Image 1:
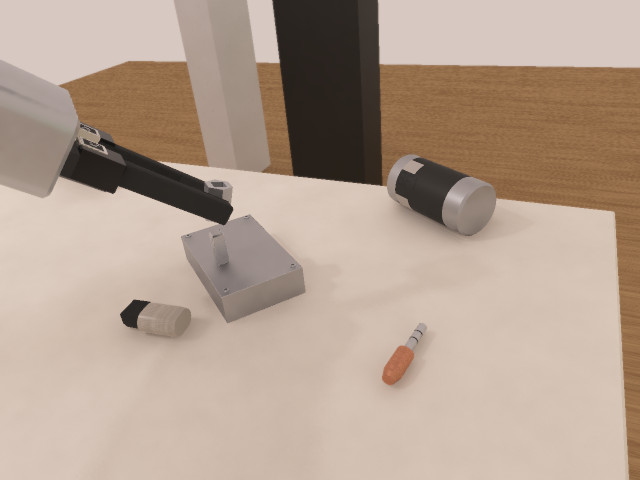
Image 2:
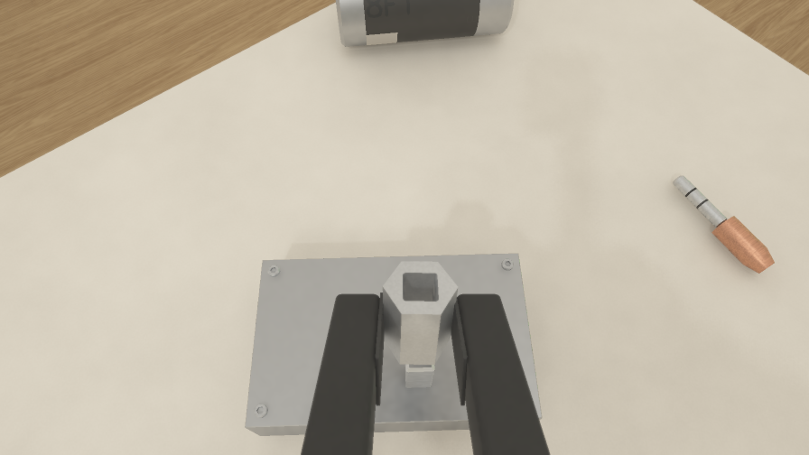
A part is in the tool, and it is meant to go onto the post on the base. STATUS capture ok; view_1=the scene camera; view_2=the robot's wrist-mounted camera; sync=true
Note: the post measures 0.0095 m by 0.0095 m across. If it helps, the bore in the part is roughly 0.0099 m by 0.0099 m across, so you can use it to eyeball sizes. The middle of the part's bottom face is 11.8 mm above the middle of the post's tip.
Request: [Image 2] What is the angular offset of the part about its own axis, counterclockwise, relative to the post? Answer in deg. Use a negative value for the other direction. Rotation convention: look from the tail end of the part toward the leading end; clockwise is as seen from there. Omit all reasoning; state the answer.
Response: -2
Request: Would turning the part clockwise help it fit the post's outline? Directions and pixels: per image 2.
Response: No.
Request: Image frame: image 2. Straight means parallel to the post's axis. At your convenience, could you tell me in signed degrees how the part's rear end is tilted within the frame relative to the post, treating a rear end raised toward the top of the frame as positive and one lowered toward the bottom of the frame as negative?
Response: +16°
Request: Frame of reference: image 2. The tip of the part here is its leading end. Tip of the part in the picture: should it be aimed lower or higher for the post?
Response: higher
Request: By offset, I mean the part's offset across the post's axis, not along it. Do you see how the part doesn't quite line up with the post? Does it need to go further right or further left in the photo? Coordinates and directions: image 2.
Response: It needs to go further right.
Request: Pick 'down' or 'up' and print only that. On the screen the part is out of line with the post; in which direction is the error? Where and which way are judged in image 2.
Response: up
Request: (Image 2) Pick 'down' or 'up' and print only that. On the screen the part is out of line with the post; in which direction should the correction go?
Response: down
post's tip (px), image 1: (215, 232)
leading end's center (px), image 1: (215, 217)
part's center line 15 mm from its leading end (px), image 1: (217, 199)
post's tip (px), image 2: (419, 356)
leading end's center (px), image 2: (416, 338)
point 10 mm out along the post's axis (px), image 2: (420, 348)
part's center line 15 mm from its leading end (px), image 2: (418, 311)
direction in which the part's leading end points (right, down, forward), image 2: [-0.02, 0.70, 0.72]
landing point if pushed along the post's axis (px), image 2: (415, 348)
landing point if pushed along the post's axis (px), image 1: (218, 230)
